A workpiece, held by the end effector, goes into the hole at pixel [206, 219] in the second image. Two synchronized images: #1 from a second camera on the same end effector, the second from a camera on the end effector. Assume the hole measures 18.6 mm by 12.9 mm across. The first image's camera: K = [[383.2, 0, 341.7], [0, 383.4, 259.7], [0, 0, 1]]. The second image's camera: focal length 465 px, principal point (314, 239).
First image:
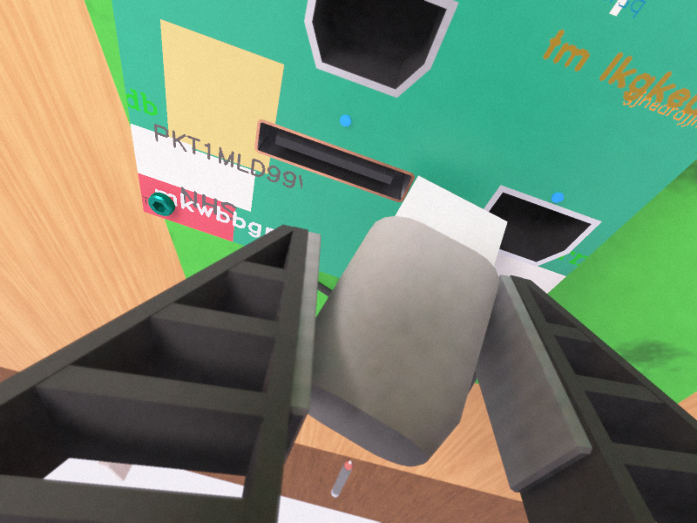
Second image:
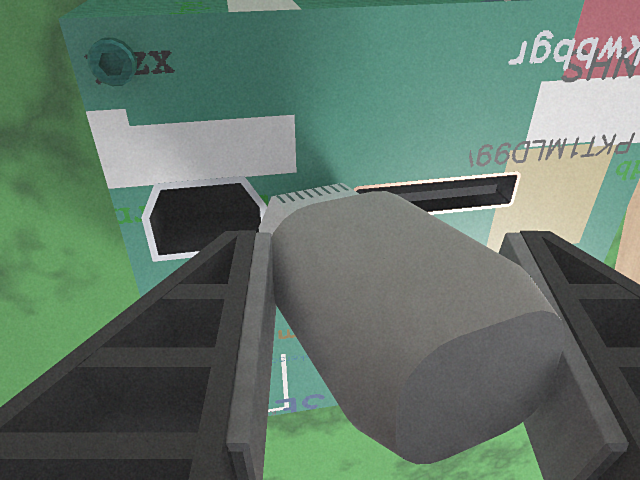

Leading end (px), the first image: (448, 218)
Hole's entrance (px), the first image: (527, 231)
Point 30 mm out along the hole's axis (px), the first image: (554, 360)
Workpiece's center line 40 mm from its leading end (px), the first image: (363, 407)
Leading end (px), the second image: (309, 222)
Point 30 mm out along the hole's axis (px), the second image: (202, 350)
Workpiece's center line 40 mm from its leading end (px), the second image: (464, 370)
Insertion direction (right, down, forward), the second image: [-0.17, -0.56, 0.81]
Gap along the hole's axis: 4.7 mm
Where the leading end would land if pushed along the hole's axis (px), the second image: (305, 208)
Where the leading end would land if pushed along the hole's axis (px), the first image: (448, 204)
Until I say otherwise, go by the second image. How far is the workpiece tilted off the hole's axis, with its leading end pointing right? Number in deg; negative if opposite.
-13
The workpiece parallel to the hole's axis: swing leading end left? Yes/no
No
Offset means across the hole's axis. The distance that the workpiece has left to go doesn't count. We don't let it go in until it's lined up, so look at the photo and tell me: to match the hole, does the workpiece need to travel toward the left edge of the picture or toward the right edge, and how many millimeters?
Toward the left edge, 17.2 mm
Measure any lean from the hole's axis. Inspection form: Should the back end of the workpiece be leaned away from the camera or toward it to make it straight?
The back end should be leaned 8° away from the camera.
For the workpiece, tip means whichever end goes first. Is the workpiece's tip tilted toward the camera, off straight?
No.
